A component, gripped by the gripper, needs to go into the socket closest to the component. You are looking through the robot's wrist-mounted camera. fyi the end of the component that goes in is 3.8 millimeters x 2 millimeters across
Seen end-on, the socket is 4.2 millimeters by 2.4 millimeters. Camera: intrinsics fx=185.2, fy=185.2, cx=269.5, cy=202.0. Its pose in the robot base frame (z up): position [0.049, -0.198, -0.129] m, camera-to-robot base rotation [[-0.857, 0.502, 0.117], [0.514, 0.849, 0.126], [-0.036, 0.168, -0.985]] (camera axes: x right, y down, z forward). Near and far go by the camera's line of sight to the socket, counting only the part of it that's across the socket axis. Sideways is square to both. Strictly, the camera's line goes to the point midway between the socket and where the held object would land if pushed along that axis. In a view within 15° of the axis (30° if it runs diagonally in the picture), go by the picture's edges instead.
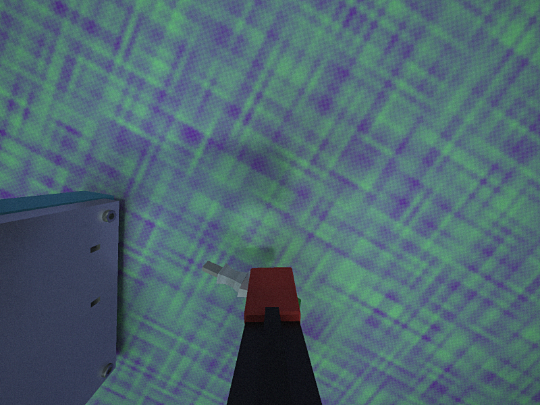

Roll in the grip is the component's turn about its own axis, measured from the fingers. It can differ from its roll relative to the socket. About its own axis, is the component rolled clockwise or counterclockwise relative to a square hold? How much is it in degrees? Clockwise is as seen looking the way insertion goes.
Can't tell exactly from this view: somewhere between 13.0° clockwise and 17.0° counterclockwise. I'd look again from closer, or from another side.
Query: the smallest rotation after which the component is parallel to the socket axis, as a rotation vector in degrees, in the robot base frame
[-7, -8, 9]
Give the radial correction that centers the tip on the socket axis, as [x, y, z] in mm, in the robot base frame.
[0.7, 0.8, -0.7]
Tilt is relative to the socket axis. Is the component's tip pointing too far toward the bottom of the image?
No
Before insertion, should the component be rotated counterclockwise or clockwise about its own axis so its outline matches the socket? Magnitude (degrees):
Hard to tell from this view: probably between 26.0° clockwise and 4.0° counterclockwise. I'd look again from closer, or from another side.
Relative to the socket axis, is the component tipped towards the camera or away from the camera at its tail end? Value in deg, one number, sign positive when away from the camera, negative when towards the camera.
-4.1
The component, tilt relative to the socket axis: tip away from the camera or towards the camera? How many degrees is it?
4.1° away
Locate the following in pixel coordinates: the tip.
(204, 265)
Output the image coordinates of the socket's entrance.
(95, 248)
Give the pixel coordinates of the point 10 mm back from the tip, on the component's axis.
(227, 275)
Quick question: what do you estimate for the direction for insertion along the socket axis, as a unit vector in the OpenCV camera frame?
[-0.99, -0.16, 0.01]
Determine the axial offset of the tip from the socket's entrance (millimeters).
44.9
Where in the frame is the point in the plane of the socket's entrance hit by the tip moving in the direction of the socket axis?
(93, 246)
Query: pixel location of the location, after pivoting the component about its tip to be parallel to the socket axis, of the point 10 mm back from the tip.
(229, 269)
